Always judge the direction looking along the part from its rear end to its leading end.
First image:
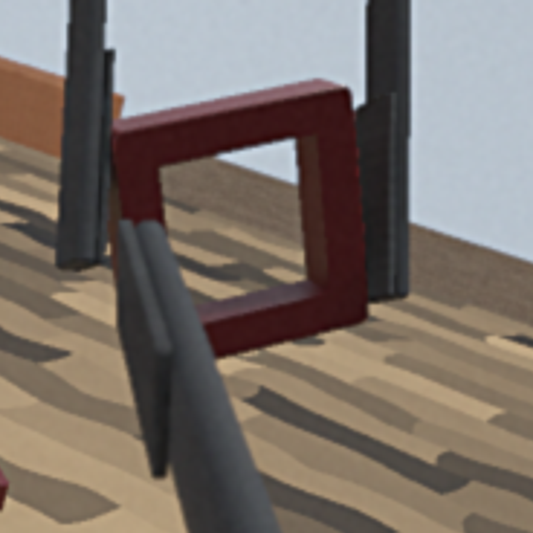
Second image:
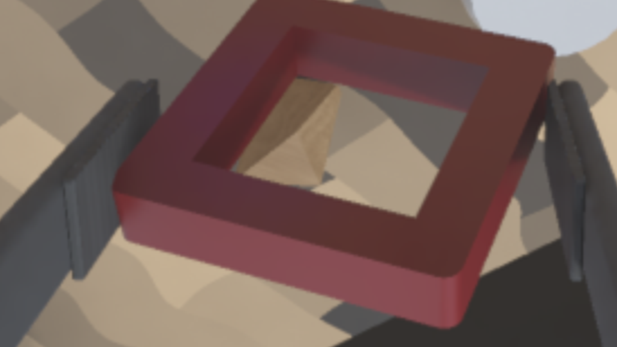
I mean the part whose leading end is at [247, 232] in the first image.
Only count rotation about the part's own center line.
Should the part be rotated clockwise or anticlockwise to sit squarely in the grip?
anticlockwise

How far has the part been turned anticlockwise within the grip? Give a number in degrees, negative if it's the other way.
-18.9
